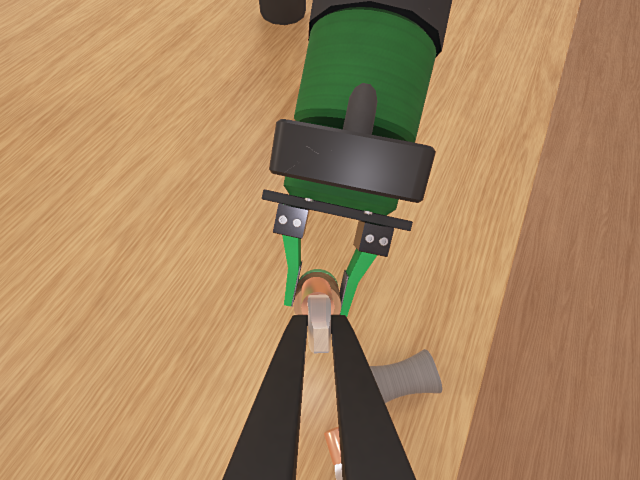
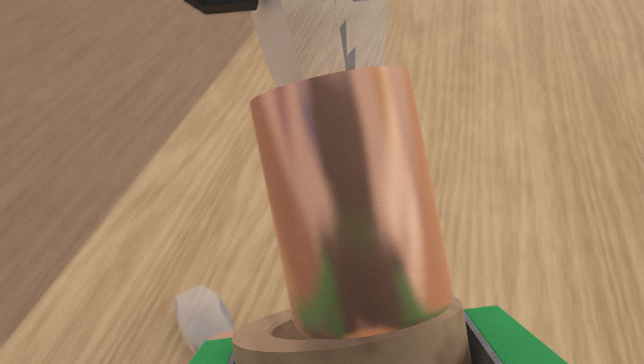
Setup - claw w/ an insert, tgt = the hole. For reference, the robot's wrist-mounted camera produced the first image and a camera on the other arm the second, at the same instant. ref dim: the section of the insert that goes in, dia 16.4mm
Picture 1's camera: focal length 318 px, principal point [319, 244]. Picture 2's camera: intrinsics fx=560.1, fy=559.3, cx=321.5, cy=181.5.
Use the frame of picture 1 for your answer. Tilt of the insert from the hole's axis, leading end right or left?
left

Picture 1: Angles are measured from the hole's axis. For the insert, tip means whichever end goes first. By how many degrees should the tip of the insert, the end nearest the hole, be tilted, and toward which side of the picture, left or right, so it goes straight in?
3° to the right

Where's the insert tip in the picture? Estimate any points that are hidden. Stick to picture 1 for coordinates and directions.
[316, 290]

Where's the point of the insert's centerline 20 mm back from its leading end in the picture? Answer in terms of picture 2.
[335, 119]

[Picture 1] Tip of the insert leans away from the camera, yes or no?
Yes

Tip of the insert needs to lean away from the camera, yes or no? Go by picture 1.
No

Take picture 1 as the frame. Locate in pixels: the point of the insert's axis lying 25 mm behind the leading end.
[318, 309]

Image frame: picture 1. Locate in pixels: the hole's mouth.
[317, 306]

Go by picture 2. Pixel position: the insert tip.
[374, 312]

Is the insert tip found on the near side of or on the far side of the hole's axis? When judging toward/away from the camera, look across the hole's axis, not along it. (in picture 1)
near side

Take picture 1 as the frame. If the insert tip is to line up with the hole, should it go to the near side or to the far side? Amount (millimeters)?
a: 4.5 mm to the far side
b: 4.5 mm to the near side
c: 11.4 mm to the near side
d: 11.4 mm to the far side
d

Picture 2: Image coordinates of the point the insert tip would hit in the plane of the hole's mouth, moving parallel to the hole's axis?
[377, 334]

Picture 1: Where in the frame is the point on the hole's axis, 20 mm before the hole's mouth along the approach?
[317, 324]

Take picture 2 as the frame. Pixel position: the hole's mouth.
[346, 316]

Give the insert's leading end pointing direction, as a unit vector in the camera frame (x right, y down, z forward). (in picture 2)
[0.20, 0.98, 0.00]

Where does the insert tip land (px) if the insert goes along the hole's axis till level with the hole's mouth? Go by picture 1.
[316, 288]

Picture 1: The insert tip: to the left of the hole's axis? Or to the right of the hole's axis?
left
